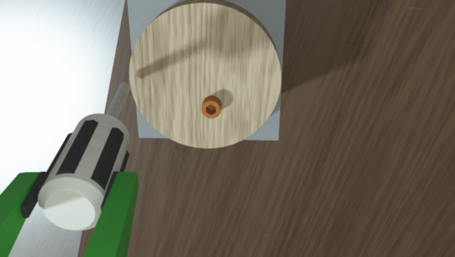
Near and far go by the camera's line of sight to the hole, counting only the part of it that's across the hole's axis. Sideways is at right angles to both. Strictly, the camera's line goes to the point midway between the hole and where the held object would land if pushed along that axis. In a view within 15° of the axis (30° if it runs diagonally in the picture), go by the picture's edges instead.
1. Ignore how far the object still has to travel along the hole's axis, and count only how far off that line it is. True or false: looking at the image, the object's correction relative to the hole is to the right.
True
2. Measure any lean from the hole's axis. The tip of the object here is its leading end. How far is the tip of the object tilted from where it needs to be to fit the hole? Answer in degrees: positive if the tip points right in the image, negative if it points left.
-4.7°
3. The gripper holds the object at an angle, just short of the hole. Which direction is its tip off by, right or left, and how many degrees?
Left, 4.7 degrees
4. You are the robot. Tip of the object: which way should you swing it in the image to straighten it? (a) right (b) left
a
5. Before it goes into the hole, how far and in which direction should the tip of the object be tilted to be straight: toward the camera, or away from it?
4.4° away from the camera
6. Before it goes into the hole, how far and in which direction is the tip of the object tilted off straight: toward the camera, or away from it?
4.4° toward the camera
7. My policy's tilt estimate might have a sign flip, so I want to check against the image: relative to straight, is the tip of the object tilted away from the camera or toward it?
The tip is tilted toward the camera.
